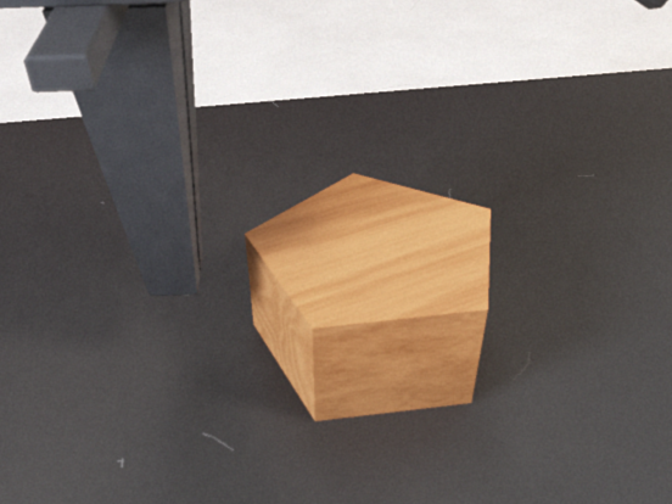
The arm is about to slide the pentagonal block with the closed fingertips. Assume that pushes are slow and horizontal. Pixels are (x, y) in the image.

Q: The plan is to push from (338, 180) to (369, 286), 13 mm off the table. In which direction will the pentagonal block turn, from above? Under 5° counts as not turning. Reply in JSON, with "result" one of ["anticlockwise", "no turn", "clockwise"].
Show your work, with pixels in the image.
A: In the image, it goes mostly down.
The center of mass is at (374, 293). Projected to the push's height, it's at (374, 306).
The push's line passes through the center of mass.
Pushing down, through the center of mass, slides it with almost no turn.
Answer: {"result": "no turn"}
